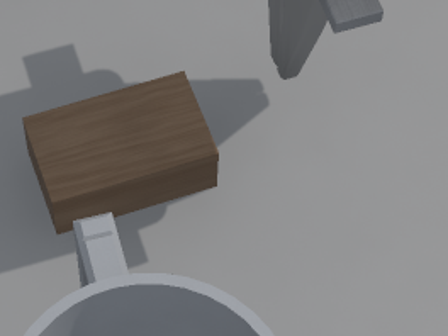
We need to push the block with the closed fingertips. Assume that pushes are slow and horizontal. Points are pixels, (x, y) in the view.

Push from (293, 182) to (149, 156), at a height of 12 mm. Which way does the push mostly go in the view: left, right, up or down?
left

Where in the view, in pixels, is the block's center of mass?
(120, 152)

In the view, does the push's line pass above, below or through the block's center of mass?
Through it

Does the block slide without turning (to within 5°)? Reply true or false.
true
